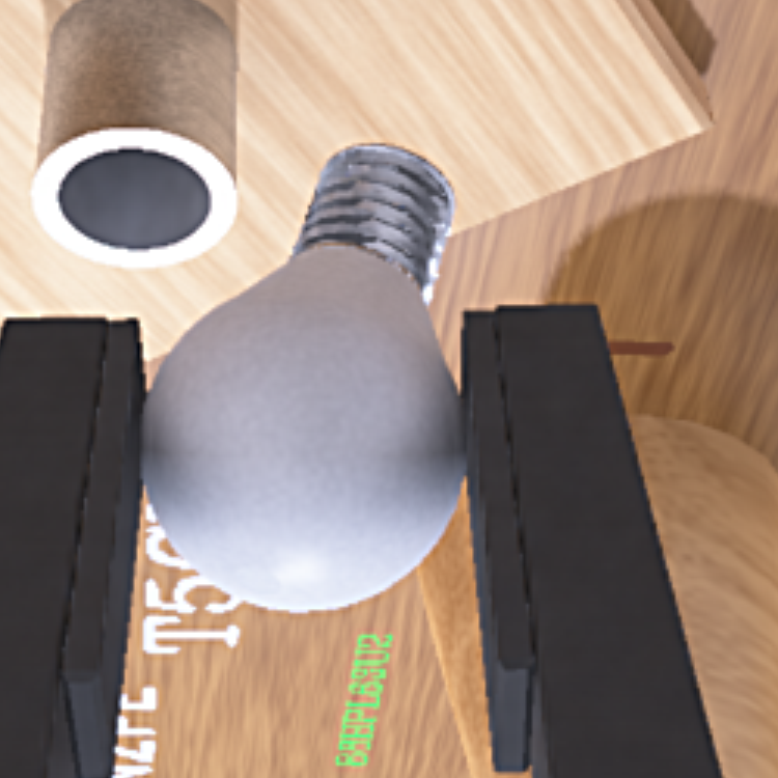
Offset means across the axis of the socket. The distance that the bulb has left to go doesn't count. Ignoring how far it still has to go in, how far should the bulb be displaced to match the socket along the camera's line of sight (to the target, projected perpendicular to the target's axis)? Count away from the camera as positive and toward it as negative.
+3 mm
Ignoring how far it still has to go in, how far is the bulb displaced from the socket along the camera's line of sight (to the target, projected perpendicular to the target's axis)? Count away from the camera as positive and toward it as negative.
-3 mm
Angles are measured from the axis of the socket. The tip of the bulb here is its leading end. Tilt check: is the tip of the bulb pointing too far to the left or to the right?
right
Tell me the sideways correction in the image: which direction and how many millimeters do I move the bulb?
Left, 21 mm
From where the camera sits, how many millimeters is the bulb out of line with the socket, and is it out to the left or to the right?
21 mm, to the right
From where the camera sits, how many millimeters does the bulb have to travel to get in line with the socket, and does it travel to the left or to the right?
21 mm, to the left
